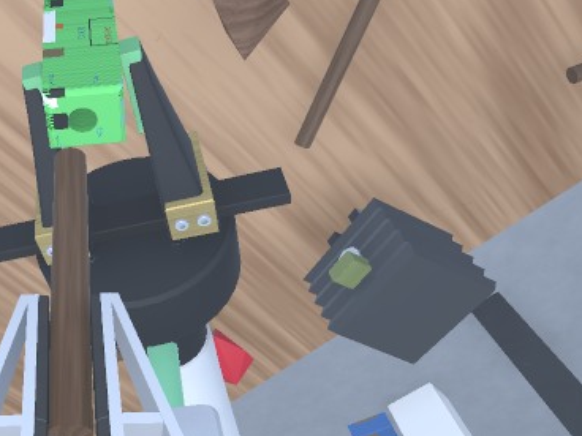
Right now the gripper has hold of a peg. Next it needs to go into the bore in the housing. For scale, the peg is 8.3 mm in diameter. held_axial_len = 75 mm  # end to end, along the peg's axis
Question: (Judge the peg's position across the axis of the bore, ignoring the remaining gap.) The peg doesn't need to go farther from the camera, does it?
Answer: Yes, it does.
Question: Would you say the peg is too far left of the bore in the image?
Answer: Yes
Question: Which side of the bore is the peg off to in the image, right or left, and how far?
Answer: Left, 4 mm
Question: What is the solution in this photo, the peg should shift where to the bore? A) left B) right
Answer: B
